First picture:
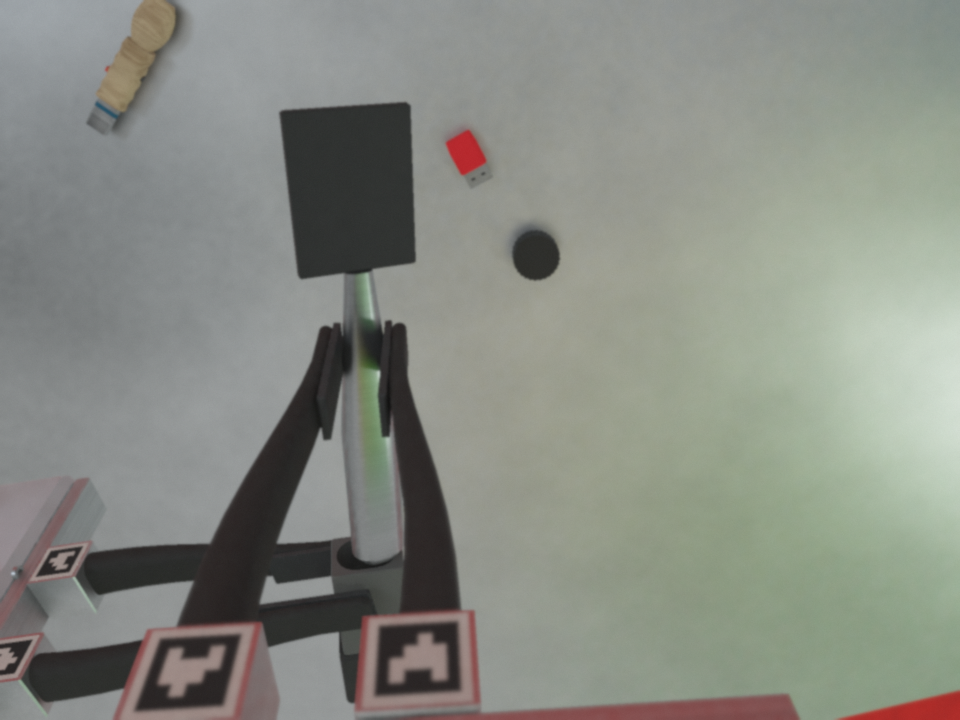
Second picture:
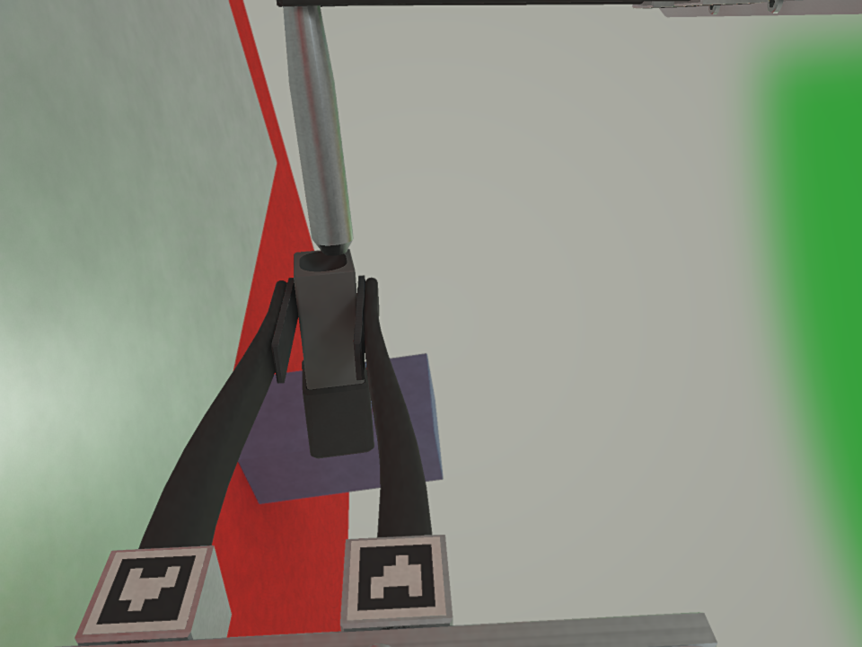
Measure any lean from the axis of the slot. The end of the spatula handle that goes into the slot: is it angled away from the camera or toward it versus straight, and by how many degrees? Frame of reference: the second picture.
Toward the camera, 2°

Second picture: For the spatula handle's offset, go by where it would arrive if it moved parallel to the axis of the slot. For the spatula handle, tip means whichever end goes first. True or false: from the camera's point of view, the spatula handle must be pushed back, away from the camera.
False

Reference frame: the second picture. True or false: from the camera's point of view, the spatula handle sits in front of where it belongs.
False

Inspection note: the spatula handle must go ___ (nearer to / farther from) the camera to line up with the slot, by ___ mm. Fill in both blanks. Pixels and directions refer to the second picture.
Nearer to, 3.8 mm

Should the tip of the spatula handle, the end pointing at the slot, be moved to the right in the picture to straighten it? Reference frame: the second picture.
No

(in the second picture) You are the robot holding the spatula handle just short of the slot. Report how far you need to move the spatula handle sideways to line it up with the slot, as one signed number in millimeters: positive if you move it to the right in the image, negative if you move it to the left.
-3.5 mm

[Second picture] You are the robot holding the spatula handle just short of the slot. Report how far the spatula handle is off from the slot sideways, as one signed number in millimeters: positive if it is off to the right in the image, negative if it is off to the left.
+3.5 mm

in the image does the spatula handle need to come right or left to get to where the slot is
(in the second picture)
left
